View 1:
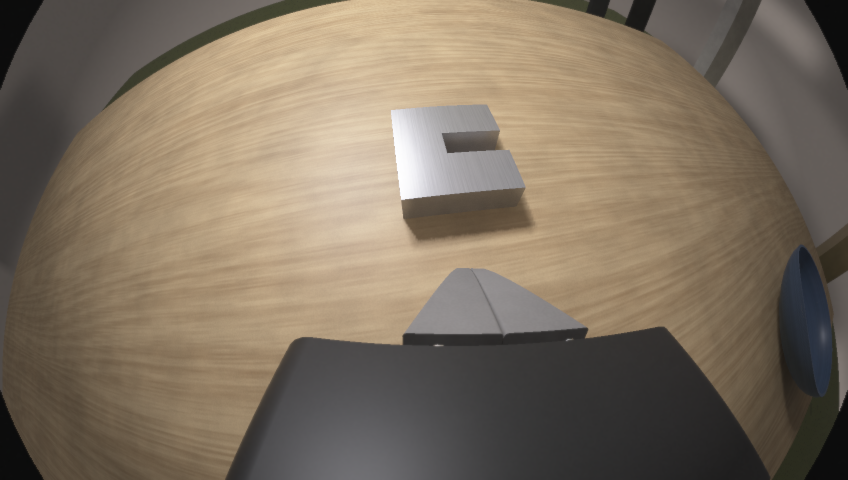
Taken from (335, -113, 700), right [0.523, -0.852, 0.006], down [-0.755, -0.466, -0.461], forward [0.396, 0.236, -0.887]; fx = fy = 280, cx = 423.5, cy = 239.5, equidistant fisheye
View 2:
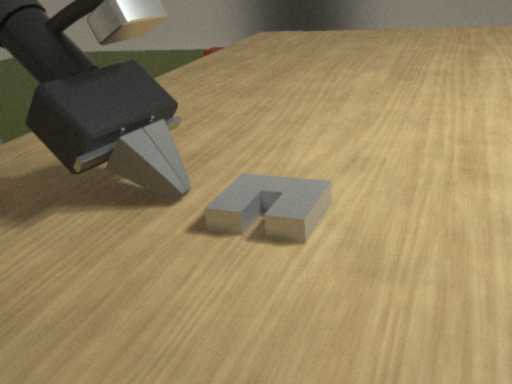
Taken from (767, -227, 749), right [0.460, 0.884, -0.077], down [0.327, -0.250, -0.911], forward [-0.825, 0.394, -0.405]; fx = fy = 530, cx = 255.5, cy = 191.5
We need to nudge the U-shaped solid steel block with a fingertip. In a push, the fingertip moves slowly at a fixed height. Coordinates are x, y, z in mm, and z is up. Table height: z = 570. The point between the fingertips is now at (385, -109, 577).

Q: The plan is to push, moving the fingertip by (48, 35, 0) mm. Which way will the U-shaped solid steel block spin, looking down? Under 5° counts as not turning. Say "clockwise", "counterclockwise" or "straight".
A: straight
